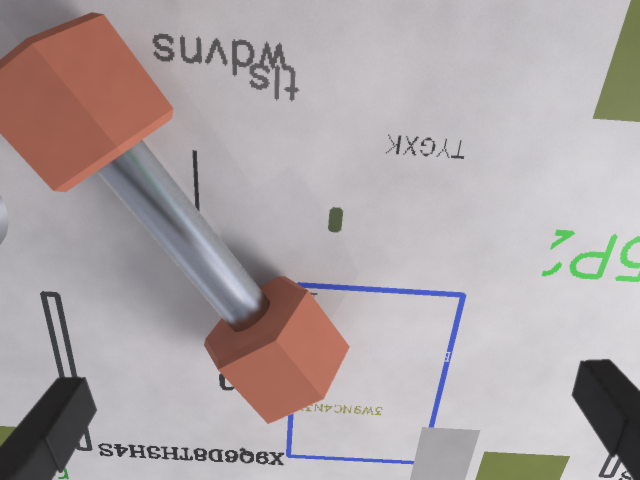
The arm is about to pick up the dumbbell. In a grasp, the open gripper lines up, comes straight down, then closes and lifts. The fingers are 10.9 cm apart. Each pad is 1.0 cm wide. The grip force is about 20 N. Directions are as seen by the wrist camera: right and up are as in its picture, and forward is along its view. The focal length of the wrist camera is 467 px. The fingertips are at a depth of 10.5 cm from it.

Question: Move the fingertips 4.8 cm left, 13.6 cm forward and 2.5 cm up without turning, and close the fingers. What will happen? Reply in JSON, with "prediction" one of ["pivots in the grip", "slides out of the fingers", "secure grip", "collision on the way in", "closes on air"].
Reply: {"prediction": "pivots in the grip"}

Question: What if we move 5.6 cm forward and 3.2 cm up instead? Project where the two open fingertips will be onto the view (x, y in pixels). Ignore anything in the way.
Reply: (170, 249) and (486, 236)

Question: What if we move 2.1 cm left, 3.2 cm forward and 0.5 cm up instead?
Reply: (74, 340) and (444, 327)
